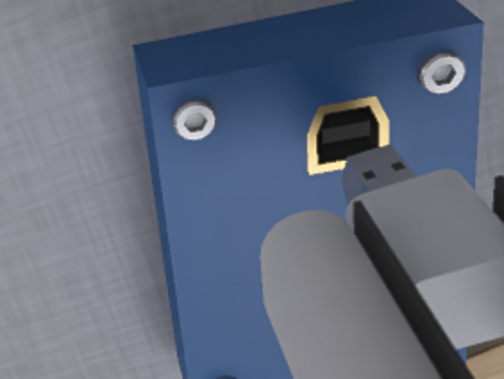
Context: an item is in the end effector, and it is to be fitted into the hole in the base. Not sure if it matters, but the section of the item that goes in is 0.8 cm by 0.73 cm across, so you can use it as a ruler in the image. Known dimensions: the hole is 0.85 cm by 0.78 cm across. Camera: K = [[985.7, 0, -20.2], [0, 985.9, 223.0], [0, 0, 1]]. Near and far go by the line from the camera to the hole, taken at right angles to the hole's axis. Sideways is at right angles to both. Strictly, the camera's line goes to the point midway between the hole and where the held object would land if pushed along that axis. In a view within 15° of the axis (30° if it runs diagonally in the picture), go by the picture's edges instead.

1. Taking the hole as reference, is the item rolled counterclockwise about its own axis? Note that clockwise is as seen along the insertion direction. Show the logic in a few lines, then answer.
Across its tip, its midline runs from [341, 182] to [403, 163]
Matched to the hole, that would run from [341, 178] to [404, 167]
So it's rolled about 9° counterclockwise
So: Yes

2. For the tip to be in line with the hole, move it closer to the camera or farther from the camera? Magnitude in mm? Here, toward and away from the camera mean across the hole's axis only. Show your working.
Tip at [372, 173], hole at [347, 135]
Gap along the axis ≈ 8.7 mm
Pushed straight in, it lands at [351, 142]
Its miss has a component of 8.5 px farther from the camera
Scale that way ≈ 6.17 px/mm
Offset = 8.5 / 6.17 = 1.4 mm
So: Closer, 1.4 mm
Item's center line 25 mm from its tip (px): [451, 283]
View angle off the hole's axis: 33 deg
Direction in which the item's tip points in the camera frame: [0.00, -0.52, 0.85]
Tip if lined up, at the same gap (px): [369, 165]
